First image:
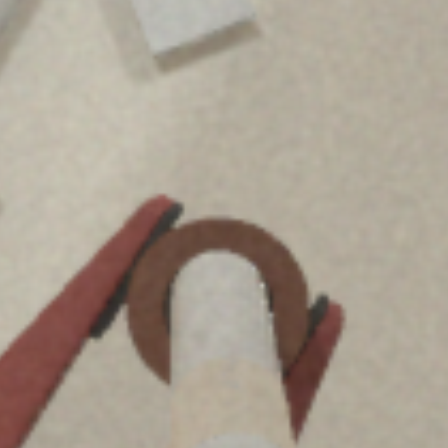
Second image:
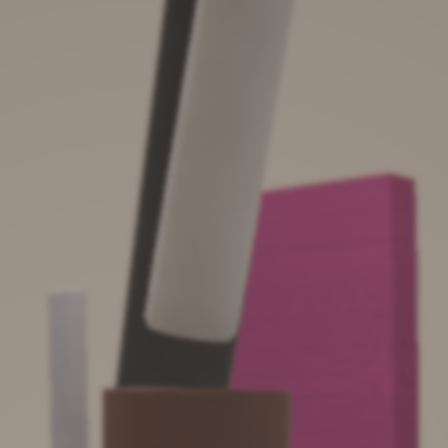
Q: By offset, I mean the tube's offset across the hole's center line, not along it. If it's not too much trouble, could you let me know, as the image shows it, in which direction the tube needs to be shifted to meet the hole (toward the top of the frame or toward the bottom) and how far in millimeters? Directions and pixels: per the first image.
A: Toward the bottom of the frame, 1.7 mm
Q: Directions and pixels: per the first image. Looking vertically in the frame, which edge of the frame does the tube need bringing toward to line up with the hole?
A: The bottom edge
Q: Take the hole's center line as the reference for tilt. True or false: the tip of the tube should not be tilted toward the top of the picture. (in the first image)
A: True
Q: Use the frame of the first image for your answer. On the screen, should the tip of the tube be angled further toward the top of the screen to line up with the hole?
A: No
